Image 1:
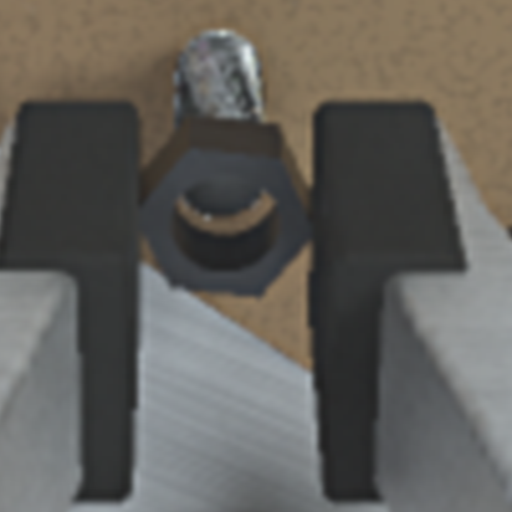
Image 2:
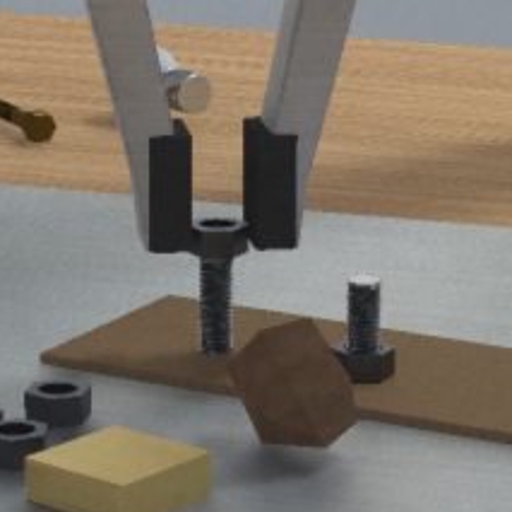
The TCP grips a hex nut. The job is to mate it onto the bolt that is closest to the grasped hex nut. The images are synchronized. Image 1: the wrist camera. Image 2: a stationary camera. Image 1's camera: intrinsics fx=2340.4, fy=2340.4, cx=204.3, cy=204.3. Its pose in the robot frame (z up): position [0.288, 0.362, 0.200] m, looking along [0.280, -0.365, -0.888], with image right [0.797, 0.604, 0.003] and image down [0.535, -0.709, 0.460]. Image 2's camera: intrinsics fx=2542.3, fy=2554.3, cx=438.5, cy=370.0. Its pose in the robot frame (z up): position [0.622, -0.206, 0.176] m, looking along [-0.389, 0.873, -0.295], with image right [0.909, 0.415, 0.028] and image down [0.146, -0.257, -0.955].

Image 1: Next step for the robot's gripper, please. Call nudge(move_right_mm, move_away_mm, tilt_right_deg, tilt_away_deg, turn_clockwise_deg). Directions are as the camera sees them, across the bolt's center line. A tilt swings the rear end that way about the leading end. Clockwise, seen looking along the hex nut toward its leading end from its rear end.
nudge(-0.3, -0.1, 0, 0, 0)

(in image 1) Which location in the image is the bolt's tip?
(220, 178)

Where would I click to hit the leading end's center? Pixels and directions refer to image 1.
(224, 186)

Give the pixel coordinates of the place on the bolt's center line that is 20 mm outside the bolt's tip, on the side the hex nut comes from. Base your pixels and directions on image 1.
(222, 297)

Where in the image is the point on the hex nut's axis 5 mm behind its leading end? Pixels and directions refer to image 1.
(225, 214)

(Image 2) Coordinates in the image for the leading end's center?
(217, 252)

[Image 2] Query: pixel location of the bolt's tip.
(215, 257)

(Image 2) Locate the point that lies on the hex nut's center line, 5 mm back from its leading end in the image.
(217, 231)

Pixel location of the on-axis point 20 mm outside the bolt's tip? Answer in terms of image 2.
(216, 172)

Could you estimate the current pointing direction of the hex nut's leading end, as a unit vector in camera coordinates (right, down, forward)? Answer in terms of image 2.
[-0.03, 0.96, 0.29]

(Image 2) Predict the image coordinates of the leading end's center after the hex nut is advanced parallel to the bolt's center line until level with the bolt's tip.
(217, 257)

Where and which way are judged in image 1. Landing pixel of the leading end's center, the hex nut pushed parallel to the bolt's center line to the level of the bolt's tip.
(224, 179)
